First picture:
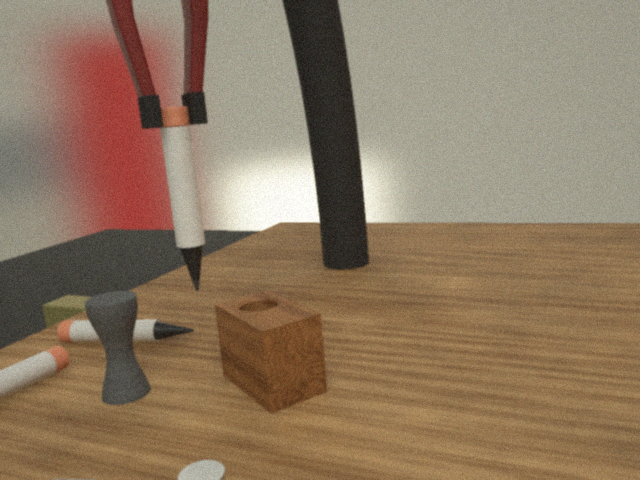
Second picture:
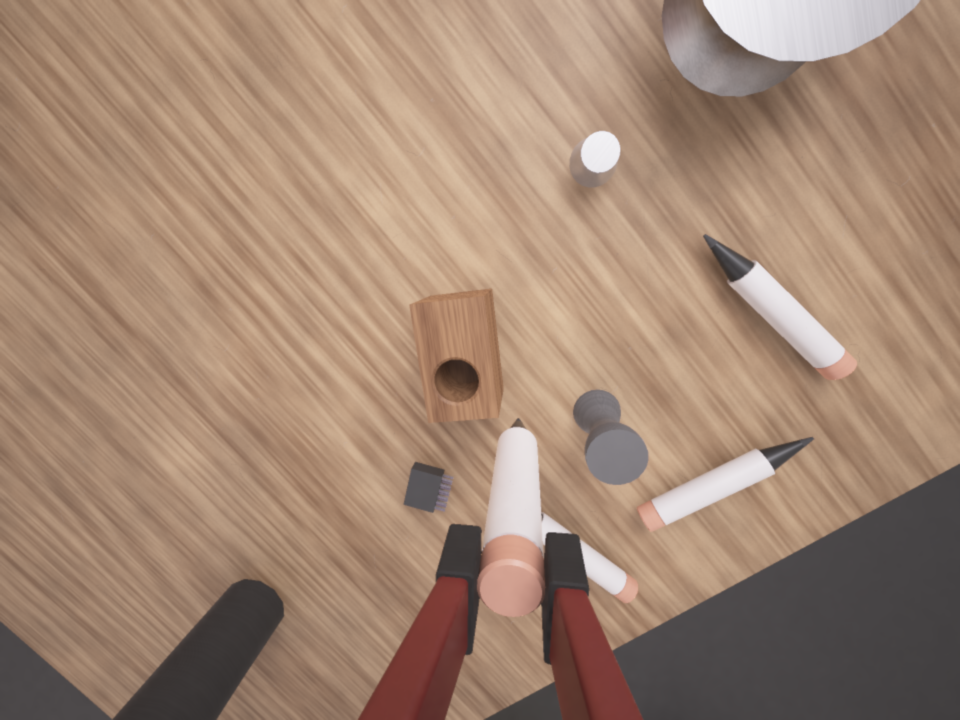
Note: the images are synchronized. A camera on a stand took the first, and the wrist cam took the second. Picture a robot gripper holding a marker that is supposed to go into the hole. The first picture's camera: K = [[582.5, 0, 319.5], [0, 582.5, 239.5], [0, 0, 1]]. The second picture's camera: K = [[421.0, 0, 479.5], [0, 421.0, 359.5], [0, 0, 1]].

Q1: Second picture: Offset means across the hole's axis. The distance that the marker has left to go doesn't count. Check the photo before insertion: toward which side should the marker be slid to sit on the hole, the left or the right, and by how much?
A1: The left, 40 mm

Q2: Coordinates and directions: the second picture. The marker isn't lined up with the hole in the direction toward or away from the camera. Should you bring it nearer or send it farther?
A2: Nearer
